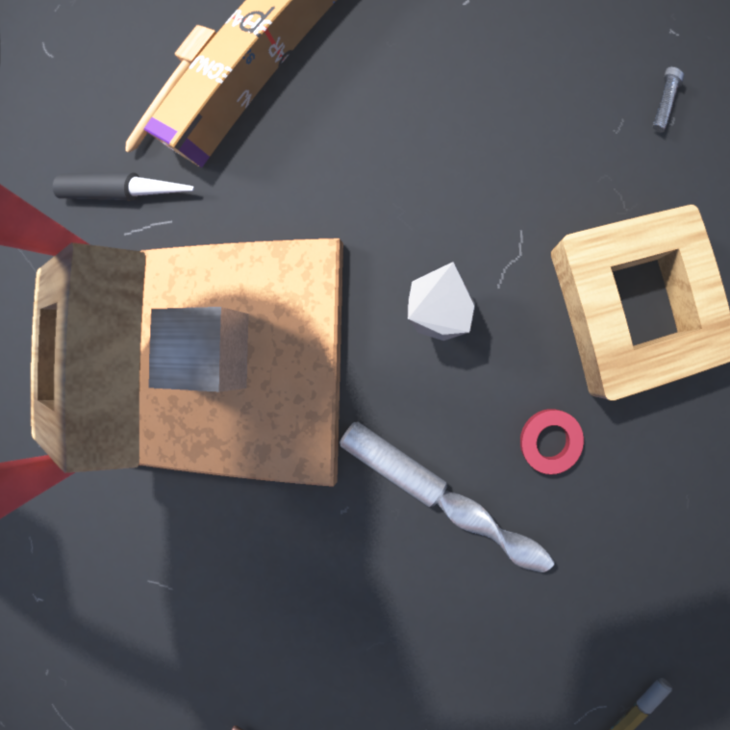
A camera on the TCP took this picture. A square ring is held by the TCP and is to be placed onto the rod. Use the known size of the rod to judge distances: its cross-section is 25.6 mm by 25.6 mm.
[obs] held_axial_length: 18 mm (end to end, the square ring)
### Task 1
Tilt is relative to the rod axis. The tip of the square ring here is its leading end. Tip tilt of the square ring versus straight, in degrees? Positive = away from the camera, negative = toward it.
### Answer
-34°
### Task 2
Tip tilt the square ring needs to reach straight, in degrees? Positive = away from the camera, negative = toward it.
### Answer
+34°
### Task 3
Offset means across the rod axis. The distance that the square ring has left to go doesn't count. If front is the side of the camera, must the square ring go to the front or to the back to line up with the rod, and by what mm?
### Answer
To the front, 10 mm.
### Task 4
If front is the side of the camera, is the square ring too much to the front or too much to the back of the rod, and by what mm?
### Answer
Too much to the back, 10 mm.
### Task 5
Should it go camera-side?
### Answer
Yes.
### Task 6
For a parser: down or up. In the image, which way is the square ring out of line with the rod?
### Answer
down
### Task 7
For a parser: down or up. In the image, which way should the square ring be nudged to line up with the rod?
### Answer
up
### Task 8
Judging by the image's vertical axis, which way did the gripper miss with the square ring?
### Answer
Down
